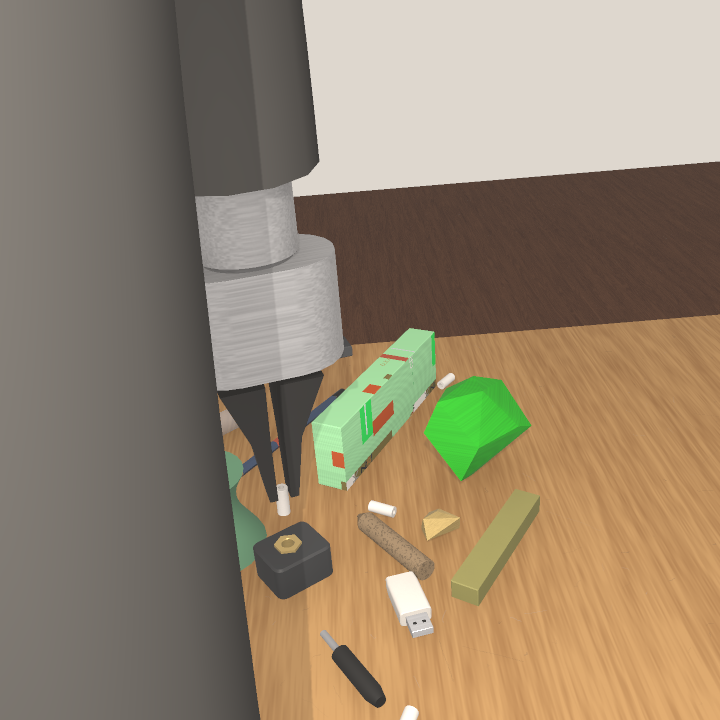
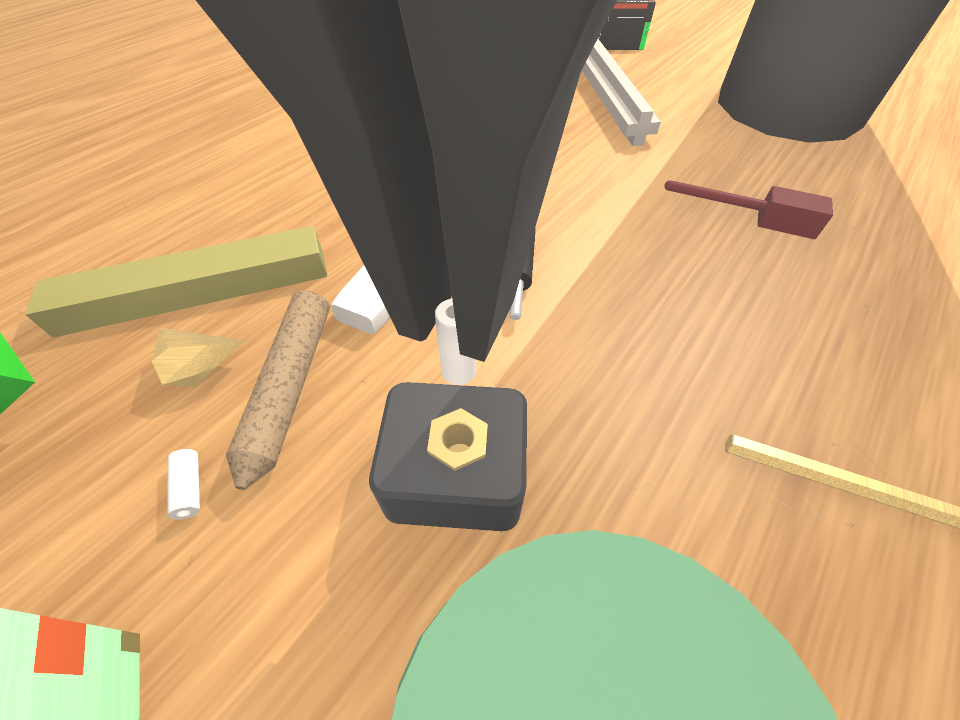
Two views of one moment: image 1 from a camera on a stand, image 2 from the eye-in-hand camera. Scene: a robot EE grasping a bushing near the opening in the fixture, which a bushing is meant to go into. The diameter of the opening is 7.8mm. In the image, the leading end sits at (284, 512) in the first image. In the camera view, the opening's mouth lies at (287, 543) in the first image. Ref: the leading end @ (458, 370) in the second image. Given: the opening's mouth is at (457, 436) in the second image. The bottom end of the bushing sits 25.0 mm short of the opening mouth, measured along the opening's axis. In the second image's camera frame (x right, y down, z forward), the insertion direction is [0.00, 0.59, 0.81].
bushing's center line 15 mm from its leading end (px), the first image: (281, 491)
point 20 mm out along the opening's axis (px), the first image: (283, 516)
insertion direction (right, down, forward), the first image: [0.08, 0.89, 0.45]
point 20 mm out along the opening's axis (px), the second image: (454, 394)
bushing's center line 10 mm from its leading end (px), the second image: (456, 339)
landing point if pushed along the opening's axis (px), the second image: (462, 426)
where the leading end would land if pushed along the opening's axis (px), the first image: (289, 546)
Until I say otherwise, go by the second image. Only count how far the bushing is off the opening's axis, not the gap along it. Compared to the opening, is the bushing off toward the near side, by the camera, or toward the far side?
Toward the far side, 2.8 mm.
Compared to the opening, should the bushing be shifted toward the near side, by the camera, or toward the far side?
Toward the near side, 2.8 mm.
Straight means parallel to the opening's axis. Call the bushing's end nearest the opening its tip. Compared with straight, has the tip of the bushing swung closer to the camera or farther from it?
closer
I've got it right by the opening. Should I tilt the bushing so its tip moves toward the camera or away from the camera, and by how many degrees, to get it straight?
Tip away from the camera, 2°
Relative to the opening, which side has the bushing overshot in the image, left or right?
Right
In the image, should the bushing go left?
Yes
